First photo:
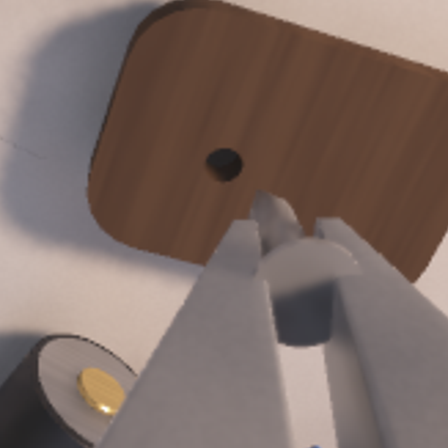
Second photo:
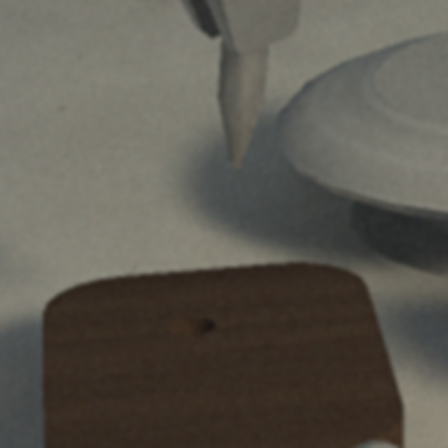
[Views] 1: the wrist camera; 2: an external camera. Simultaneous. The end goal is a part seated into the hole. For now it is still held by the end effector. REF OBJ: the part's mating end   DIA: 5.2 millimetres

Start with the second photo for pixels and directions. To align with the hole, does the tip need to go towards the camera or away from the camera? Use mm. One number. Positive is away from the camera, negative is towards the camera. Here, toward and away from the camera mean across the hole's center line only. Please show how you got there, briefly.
The second photo: tip at (235, 168), hole at (191, 326)
The first photo: tip at (259, 192), hole at (223, 165)
Let g be the gap along the axis, d the offset away from the second photo's camera, and s the offset to the right in the second photo
s ≈ 6.1 mm
In the second photo it looks 16.9 mm out along the axis: 0.93 g + 0.38 d = 16.9
In the first photo it looks 3.6 mm across the axis (right is positive): -0.84 d + 0.54 s = 3.6
Solving: g = 18.3 mm, d = -0.4 mm
Answer: 0.4
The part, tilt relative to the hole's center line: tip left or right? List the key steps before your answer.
Tip at (235, 168)
10 mm back along its center line: (242, 78)
If it were straight, that would be at (230, 79)
The difference has a component of 11.9 px right
At about 9.16 px/mm, that's 11.9 / 9.16 = 1.3 mm
Its rear end leans asin(1.3 / 10) = 7° that way, so its tip points left
Answer: left
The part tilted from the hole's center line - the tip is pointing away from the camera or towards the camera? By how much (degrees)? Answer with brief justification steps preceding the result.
If it were straight, the part would be seen about 71° from end-on
It's seen about 72° from end-on
Its rear end leans 72 - 71 = 1° away from the camera, so its tip points towards the camera
Answer: 1 degree towards
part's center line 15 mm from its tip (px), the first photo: (282, 243)
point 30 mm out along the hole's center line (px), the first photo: (248, 283)
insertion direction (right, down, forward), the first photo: [-0.03, -0.50, 0.87]
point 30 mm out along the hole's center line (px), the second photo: (173, 67)
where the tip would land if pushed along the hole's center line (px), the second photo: (244, 324)
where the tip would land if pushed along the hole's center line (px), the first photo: (242, 129)
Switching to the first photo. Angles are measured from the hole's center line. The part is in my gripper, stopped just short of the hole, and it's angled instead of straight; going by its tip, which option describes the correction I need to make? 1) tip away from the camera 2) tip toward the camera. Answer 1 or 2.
2
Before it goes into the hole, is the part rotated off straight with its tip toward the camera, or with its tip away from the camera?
It's rotated with its tip away from the camera.
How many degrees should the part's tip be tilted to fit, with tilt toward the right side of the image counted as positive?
4°
